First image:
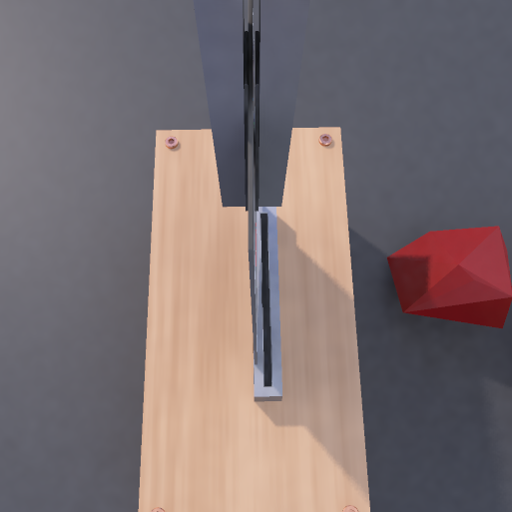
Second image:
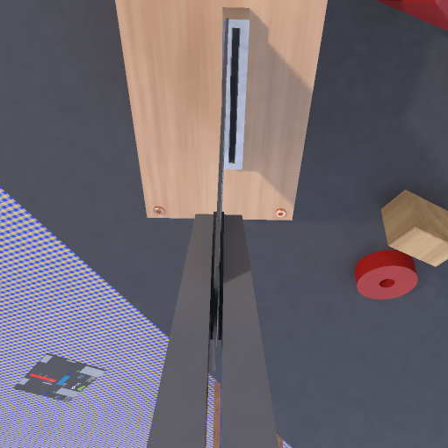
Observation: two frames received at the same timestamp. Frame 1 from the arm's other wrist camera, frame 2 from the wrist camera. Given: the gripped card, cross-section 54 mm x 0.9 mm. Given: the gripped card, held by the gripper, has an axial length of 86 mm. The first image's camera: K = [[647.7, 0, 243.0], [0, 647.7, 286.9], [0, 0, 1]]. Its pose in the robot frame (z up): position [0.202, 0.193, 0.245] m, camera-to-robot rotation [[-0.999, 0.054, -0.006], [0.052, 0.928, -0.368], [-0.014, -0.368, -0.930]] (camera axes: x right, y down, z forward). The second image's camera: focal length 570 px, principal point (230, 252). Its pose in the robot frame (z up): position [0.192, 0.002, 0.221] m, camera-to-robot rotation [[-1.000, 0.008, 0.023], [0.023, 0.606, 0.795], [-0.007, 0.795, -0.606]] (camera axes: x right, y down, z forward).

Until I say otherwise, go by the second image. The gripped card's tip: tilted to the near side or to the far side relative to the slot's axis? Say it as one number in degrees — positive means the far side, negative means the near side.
-2
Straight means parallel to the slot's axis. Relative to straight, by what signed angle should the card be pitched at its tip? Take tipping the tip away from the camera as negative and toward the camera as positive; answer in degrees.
-2°
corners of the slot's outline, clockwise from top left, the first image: (260, 213), (267, 213), (271, 384), (264, 385)
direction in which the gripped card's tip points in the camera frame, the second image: [0.02, -0.82, 0.57]
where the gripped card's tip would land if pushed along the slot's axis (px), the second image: (225, 89)
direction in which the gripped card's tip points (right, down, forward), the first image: [0.03, 0.33, 0.94]
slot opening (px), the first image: (265, 294)
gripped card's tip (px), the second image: (225, 92)
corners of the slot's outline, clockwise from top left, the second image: (232, 29), (239, 29), (234, 163), (229, 163)
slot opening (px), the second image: (233, 103)
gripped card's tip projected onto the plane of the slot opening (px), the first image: (255, 277)
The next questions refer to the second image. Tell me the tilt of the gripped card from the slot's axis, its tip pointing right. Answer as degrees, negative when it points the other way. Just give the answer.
1
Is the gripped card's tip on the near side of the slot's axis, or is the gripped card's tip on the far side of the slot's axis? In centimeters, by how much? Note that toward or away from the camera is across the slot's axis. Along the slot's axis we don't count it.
near side, 0.56 cm
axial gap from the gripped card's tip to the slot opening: 0.13 cm
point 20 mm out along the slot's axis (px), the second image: (233, 144)
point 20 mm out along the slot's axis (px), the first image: (267, 268)
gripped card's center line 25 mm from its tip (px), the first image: (254, 243)
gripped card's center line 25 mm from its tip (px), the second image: (222, 146)
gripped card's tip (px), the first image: (255, 276)
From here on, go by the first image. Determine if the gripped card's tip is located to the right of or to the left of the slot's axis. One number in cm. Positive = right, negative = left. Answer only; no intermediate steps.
-0.32
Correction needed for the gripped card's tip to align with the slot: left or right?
right
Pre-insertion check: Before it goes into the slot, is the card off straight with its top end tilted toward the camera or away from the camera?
Its top end is tilted 2° toward the camera.
